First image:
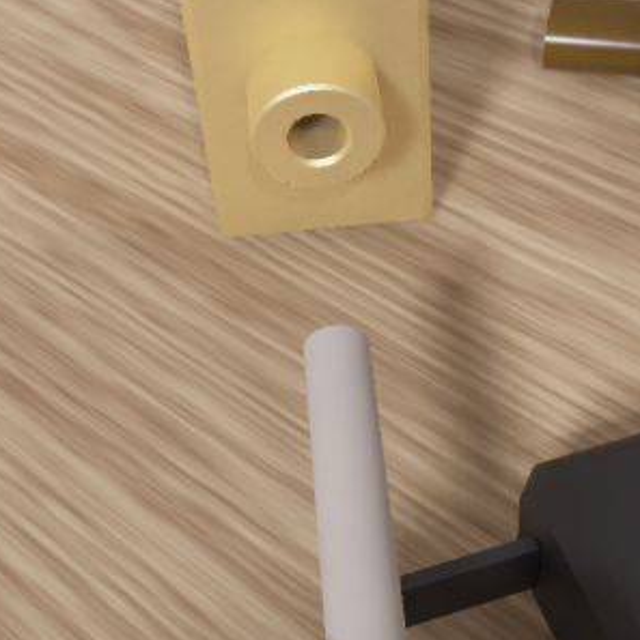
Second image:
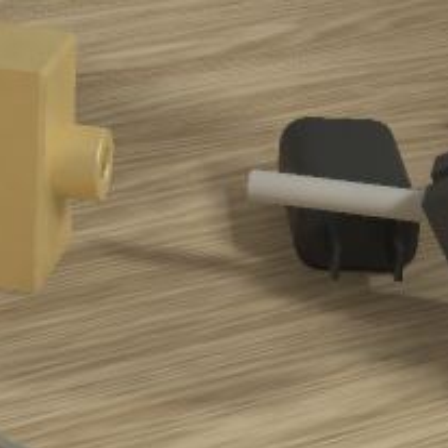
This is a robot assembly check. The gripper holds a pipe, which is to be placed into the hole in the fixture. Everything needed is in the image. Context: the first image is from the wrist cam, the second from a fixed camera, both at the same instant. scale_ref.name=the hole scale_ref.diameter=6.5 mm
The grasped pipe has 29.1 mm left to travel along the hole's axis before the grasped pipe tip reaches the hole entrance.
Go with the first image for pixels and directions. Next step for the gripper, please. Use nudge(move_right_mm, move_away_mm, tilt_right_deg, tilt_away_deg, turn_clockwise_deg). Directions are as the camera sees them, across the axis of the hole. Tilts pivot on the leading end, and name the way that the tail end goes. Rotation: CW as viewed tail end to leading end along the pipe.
nudge(0.1, 0.0, 0, 0, 0)
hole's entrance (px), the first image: (317, 140)
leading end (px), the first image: (336, 347)
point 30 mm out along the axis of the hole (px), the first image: (339, 355)
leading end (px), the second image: (250, 184)
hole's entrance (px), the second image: (105, 165)
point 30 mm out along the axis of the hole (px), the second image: (255, 185)
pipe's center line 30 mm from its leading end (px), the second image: (401, 204)
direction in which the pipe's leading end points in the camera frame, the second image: [-0.99, -0.14, 0.09]
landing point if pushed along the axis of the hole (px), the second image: (105, 165)
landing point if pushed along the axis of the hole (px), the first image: (316, 140)
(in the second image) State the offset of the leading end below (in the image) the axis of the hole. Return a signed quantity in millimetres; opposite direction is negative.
0.0
